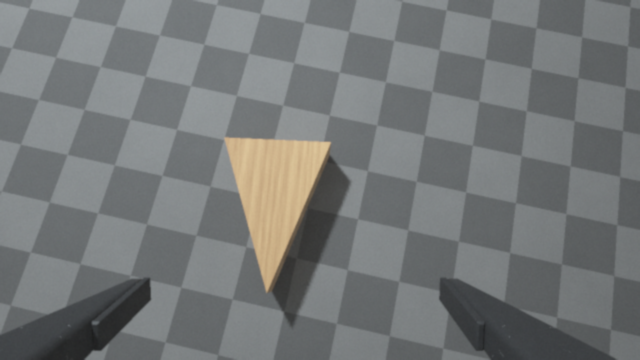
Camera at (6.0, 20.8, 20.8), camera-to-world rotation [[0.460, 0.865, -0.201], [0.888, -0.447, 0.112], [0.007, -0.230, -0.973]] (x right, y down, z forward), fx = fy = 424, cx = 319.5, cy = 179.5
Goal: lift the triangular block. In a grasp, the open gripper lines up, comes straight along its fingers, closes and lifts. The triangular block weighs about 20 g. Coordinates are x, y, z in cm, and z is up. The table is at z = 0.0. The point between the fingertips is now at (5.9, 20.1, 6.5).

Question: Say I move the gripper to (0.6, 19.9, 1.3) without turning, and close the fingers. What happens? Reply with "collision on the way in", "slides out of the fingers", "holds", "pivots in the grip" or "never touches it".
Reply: holds
